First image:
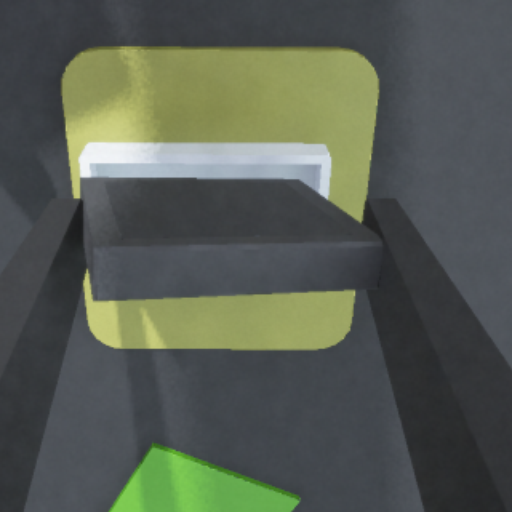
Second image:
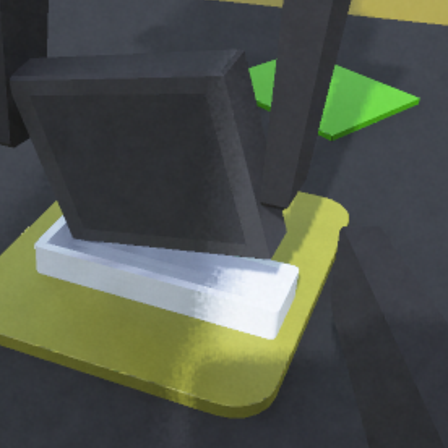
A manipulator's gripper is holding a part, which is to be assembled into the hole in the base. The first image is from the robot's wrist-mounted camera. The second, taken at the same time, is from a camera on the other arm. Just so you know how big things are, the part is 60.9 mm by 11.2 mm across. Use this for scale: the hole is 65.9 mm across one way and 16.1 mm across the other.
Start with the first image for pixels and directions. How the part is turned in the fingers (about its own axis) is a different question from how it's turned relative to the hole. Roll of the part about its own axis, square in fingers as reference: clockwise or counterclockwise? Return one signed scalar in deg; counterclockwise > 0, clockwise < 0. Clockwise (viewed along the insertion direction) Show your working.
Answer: Across its leading end, its midline runs from (83, 196) to (292, 196)
Square in the fingers, that would run from (83, 205) to (293, 188)
So it's rolled about 5° clockwise
Answer: -5
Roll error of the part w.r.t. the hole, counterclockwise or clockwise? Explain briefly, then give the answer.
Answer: Across its leading end, its midline runs from (83, 196) to (292, 196)
Matched to the hole, that would run from (83, 206) to (293, 187)
So it's rolled about 6° clockwise
Answer: Clockwise
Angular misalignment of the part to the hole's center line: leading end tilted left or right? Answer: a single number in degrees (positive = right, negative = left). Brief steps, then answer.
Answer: Leading end at (192, 196)
50 mm back along its center line: (245, 267)
If it were straight, that would be at (181, 301)
The difference has a component of 60.3 px right
At about 4.89 px/mm, that's 60.3 / 4.89 = 12.3 mm
Its back end leans asin(12.3 / 50) = 14° that way, so its leading end points left
Answer: -14
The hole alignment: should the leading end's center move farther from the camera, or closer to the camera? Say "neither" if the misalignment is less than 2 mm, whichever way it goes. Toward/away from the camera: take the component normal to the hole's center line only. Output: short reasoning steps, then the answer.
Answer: The first image: leading end at (192, 196), hole at (205, 189)
The second image: leading end at (174, 237), hole at (164, 256)
Let g be the gap along the axis, d the offset away from the first image's camera, and s the offset to the right in the first image
s ≈ -3.5 mm
In the first image it looks 2.2 mm out along the axis: 0.42 g + 0.91 d + 0.02 s = 2.2
In the second image it looks 5.1 mm out along the axis: 0.81 g + 0.52 d + 0.26 s = 5.1
Solving: g = 8.3 mm, d = -1.3 mm
Answer: neither
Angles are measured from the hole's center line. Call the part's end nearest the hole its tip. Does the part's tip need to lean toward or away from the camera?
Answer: It needs to lean toward the camera.
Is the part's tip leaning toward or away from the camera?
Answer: It's leaning away from the camera.
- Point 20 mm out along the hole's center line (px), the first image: (203, 221)
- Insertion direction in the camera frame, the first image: [0.00, -0.45, 0.89]
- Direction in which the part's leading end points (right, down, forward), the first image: [-0.26, -0.30, 0.92]
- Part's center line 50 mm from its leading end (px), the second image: (119, 72)
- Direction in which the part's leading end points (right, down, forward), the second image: [0.28, 0.78, 0.56]
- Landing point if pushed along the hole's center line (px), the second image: (173, 262)
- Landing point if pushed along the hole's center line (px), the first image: (193, 184)
